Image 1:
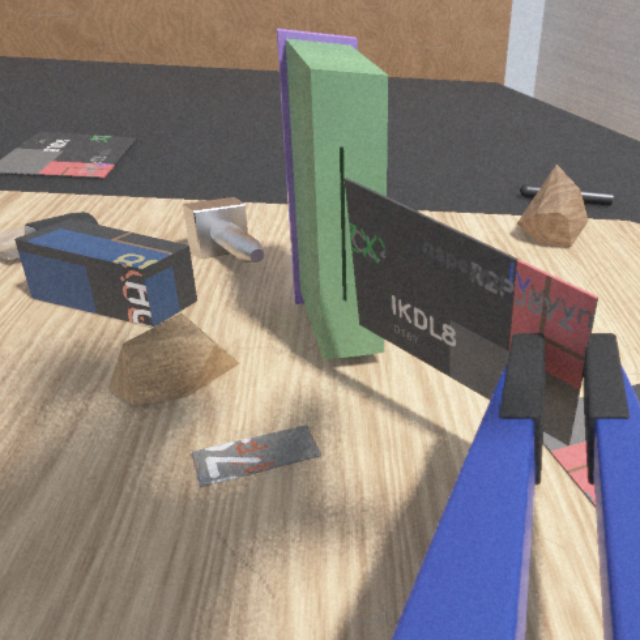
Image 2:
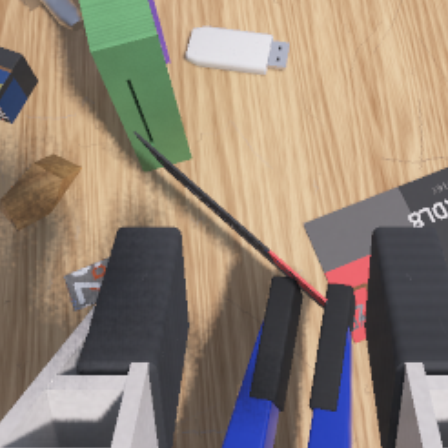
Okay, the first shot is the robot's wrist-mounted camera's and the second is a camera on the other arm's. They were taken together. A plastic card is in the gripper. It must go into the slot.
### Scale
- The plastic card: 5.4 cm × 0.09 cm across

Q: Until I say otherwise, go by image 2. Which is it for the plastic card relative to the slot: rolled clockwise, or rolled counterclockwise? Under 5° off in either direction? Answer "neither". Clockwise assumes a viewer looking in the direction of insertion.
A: Counterclockwise

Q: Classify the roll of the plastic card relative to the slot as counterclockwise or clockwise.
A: Counterclockwise

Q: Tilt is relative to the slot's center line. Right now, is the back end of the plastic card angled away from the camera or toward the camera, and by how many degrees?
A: Away from the camera, 2 degrees

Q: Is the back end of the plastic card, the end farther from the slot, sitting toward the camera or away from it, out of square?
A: Away from it

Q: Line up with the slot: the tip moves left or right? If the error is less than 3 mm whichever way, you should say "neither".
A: neither

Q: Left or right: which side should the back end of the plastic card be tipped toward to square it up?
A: Left

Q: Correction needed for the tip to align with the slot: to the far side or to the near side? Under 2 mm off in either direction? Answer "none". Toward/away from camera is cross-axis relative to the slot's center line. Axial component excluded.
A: Near side

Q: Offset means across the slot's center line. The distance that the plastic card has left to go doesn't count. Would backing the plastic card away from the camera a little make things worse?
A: Yes
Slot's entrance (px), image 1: (343, 229)
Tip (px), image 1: (353, 257)
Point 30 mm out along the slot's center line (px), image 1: (363, 267)
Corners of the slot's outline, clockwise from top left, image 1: (339, 149), (343, 150), (346, 300), (342, 300)
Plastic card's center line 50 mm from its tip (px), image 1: (477, 323)
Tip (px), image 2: (152, 152)
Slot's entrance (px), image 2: (141, 115)
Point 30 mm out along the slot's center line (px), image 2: (159, 185)
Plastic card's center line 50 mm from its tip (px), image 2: (250, 238)
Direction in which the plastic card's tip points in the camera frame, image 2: [-0.75, -0.61, 0.26]
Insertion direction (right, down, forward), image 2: [-0.29, -0.84, 0.45]
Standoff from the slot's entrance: 15 mm
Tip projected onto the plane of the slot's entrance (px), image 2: (143, 119)
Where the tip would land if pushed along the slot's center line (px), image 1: (344, 239)

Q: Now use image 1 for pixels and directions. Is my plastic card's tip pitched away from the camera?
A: No.

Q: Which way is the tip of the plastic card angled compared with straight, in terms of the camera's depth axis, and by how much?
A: Toward the camera, 18°
